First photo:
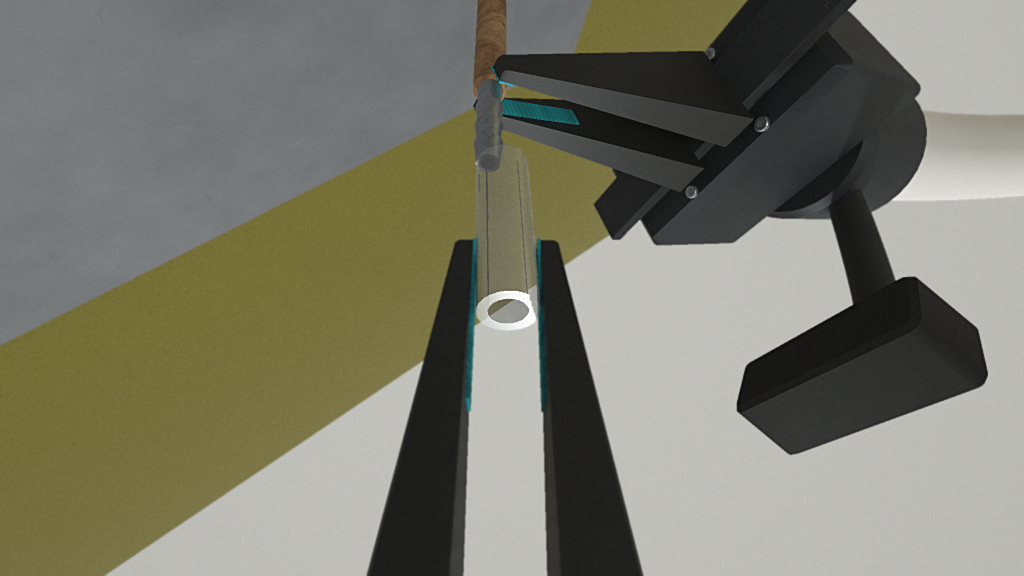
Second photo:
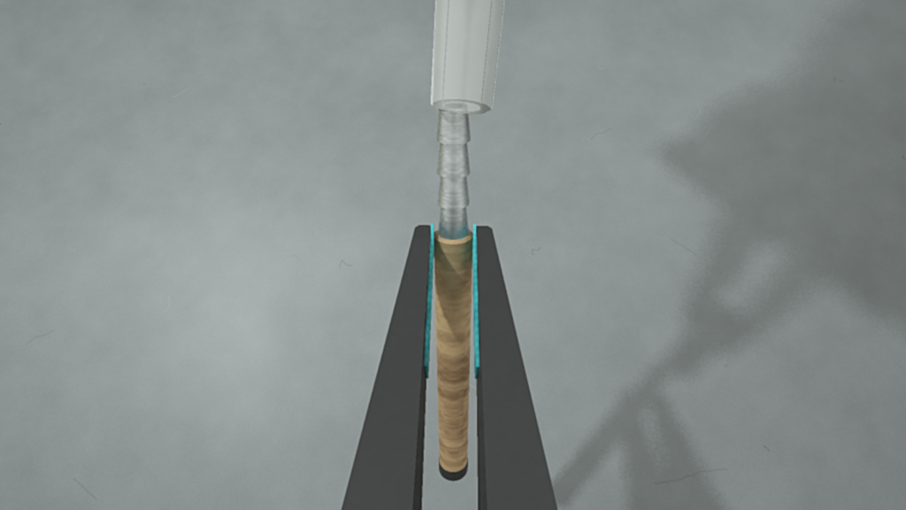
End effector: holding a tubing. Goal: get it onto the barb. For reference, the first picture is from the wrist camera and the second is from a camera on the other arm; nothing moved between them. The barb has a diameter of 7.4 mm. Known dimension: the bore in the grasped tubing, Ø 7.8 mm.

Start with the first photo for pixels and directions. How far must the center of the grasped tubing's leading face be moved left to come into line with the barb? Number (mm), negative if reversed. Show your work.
Leading end at (502, 164), barb at (488, 163)
Gap along the axis ≈ 0.6 mm
Pushed straight on, it lands at (502, 163)
Its miss has a component of 14.0 px right
Scale that way ≈ 4.17 px/mm
Offset = 14.0 / 4.17 = 3.4 mm
Answer: +3.4
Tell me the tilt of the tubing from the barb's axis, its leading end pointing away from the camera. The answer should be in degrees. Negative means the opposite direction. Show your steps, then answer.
Leading end at (502, 164)
30 mm back along its center line: (506, 256)
If it were straight, that would be at (501, 262)
The difference has a component of 6.2 px toward the camera
At about 3.06 px/mm, that's 6.2 / 3.06 = 2.0 mm
Its tail end leans asin(2.0 / 30) = 4° that way, so its leading end points away from the camera
Answer: +4
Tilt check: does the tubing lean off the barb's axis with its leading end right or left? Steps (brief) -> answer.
Leading end at (502, 164)
30 mm back along its center line: (506, 256)
If it were straight, that would be at (501, 262)
The difference has a component of 4.0 px right
At about 4.87 px/mm, that's 4.0 / 4.87 = 0.8 mm
Its tail end leans asin(0.8 / 30) = 2° that way, so its leading end points left
Answer: Left
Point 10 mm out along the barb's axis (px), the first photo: (487, 193)
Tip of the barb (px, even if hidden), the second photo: (453, 105)
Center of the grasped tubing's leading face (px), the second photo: (461, 106)
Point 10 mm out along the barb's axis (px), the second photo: (453, 52)
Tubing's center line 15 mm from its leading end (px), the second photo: (468, 22)
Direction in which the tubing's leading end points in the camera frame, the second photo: [-0.07, 0.85, 0.52]
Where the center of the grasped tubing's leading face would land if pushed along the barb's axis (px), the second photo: (461, 109)
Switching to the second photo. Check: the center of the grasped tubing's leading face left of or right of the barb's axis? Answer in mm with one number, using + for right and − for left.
+1.6
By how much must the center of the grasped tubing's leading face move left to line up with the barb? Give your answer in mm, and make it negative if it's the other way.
+1.6
